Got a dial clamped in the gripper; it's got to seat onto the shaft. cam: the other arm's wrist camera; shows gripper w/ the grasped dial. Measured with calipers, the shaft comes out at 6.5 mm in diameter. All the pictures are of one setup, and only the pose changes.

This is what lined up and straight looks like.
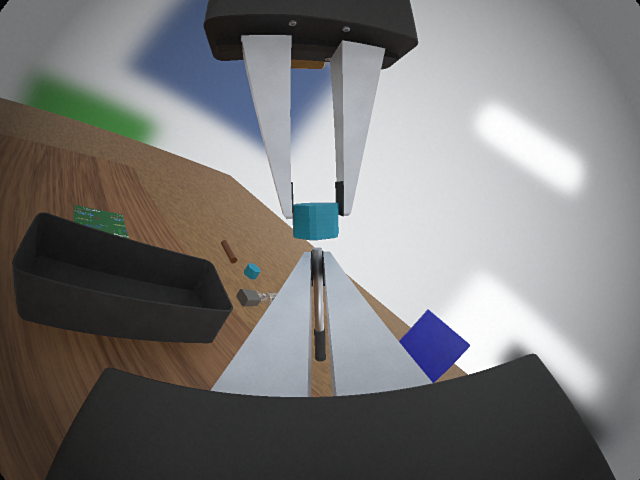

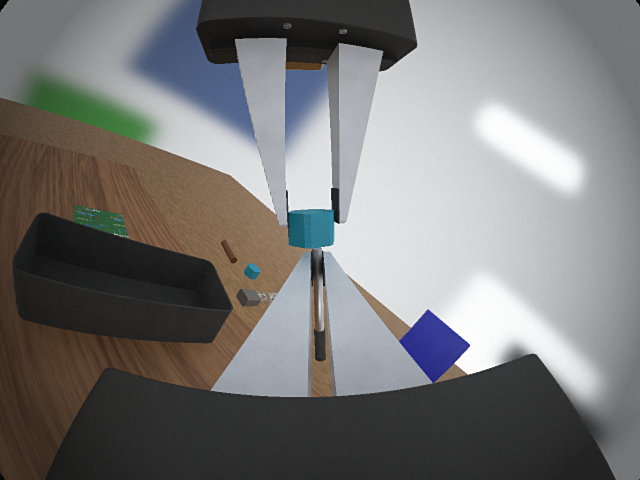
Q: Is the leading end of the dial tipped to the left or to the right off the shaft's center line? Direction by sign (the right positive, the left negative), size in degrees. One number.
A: 0
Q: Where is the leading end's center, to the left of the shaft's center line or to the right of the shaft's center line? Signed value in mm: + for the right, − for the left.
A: -3.1

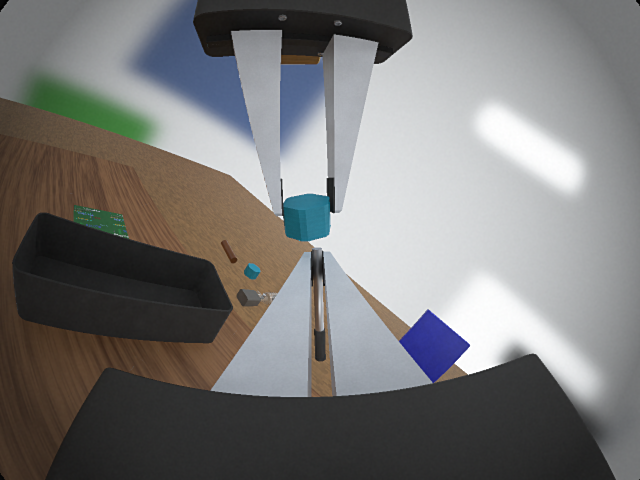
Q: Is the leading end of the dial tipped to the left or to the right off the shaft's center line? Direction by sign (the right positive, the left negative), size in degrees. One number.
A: 2
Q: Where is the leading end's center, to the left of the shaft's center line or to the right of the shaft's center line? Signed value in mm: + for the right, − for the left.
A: -5.2

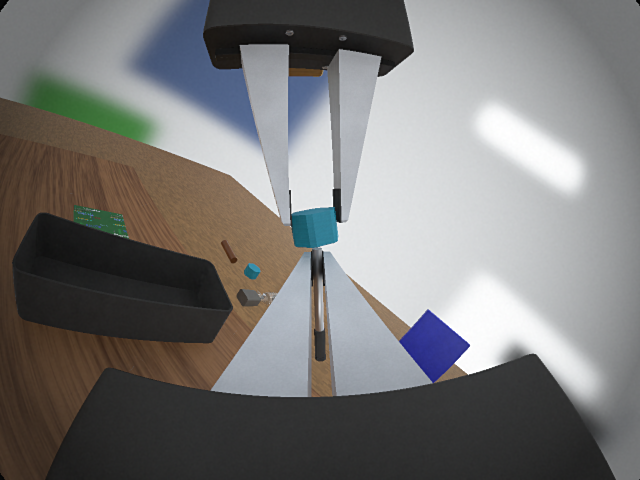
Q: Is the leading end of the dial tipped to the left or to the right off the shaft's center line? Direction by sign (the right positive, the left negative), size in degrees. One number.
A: 7
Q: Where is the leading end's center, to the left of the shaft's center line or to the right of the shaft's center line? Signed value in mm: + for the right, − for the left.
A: 0.1

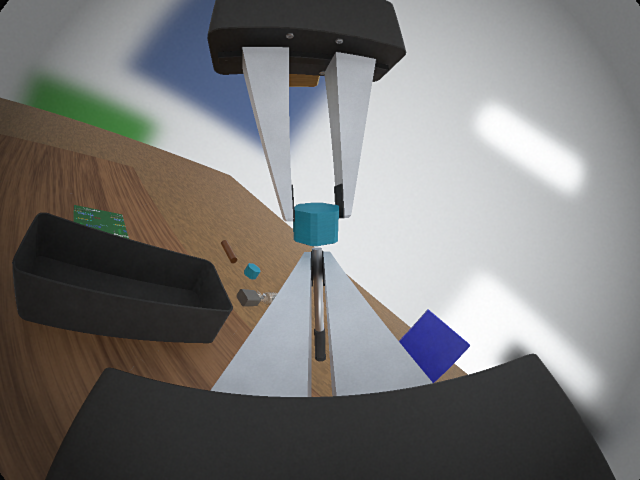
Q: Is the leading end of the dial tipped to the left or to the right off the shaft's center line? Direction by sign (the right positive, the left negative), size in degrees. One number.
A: -2
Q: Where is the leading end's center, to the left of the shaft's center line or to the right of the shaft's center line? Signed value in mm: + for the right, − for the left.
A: -0.3

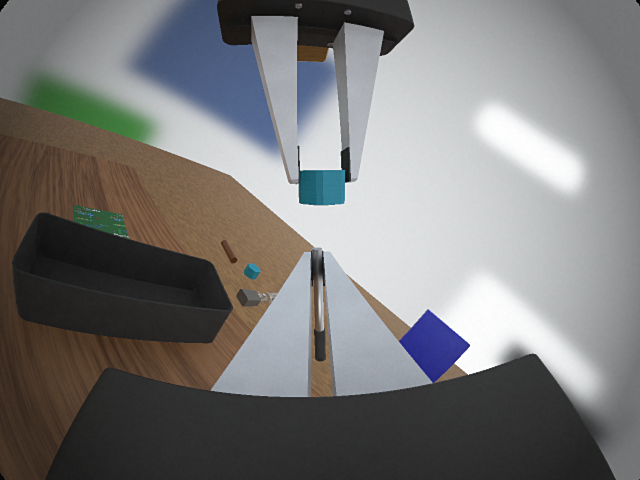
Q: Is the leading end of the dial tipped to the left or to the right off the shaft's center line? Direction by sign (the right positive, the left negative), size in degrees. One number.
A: -1
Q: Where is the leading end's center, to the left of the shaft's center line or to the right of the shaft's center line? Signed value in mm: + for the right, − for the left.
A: 4.4

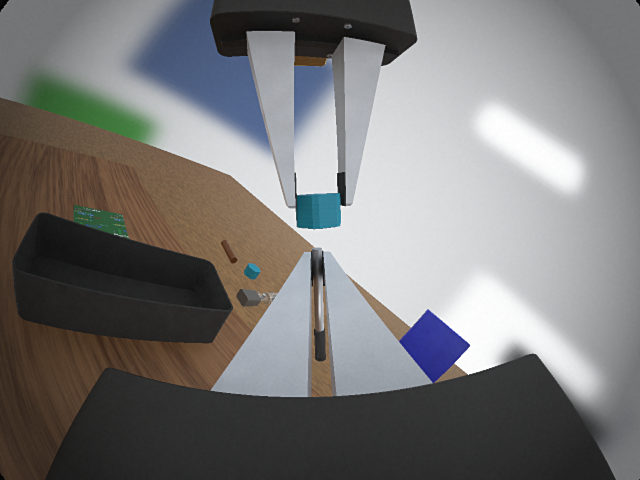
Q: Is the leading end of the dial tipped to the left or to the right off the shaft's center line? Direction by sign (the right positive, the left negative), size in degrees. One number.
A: 1
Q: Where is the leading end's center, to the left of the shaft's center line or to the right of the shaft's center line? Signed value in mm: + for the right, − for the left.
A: 2.1

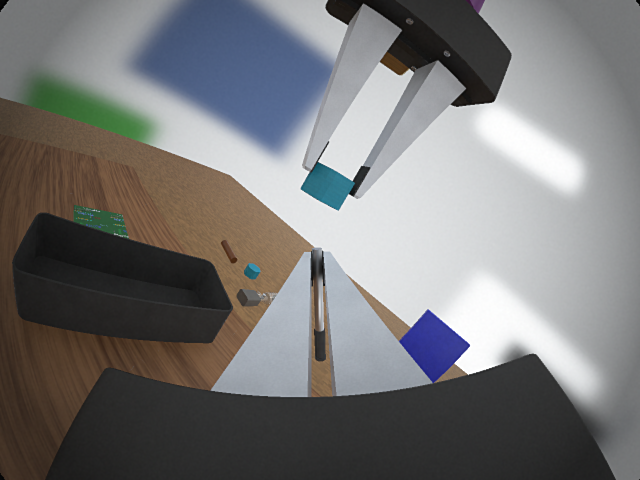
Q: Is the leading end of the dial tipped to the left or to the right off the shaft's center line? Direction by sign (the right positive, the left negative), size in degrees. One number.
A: -31
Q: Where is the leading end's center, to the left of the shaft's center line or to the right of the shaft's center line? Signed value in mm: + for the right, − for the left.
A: 3.0
